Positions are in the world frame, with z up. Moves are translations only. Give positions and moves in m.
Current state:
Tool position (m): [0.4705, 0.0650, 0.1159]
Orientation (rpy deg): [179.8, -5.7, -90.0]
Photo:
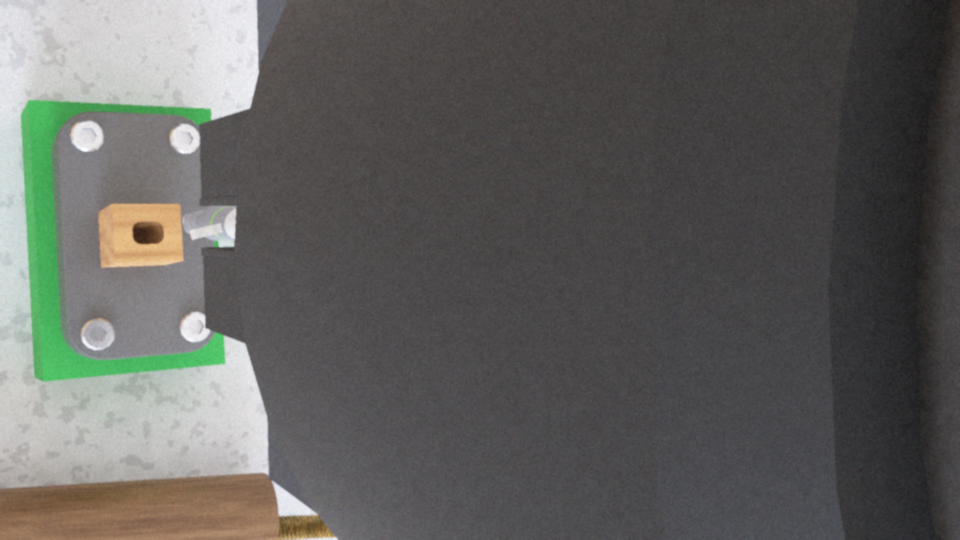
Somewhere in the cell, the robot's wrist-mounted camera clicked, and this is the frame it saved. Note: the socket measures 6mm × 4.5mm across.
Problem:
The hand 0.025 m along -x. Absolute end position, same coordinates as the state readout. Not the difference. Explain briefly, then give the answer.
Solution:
Now at [0.4705, 0.0650, 0.1159]
Move by [-0.0250, 0.0000, 0.0000]
x: 0.4705 - 0.0250 = 0.4455
y: 0.0650 + 0.0000 = 0.0650
z: 0.1159 + 0.0000 = 0.1159
Answer: [0.4455, 0.0650, 0.1159]
